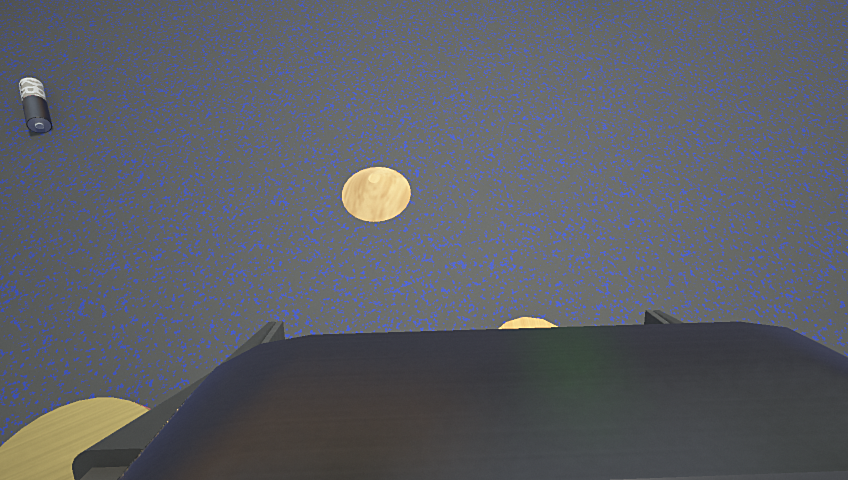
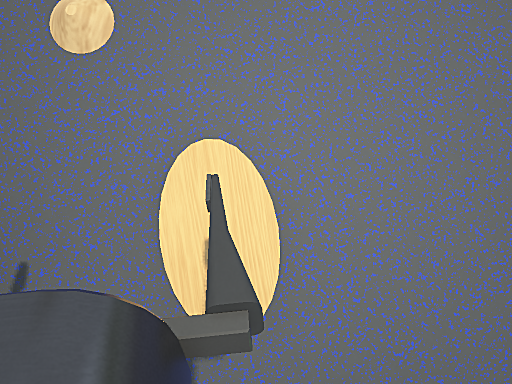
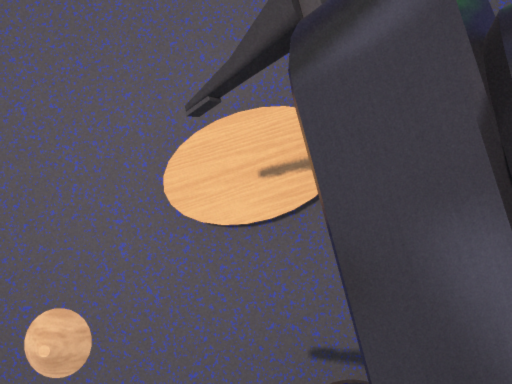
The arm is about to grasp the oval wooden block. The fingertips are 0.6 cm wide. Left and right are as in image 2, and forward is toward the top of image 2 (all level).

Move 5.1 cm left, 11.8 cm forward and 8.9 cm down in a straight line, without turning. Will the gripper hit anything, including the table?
No.
